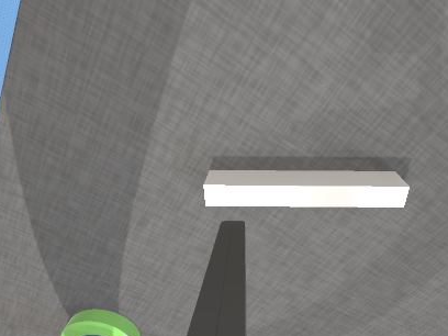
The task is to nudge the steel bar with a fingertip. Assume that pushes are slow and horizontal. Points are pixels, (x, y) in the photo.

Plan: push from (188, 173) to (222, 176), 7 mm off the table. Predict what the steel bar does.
It slides along with almost no turn.
